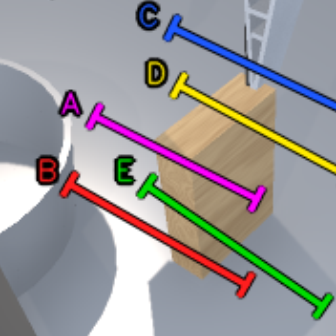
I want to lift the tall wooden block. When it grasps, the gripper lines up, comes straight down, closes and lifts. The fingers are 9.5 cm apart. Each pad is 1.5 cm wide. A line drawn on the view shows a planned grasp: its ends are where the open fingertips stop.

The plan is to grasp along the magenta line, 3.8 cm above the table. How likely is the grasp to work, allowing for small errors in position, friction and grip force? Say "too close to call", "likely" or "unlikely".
likely
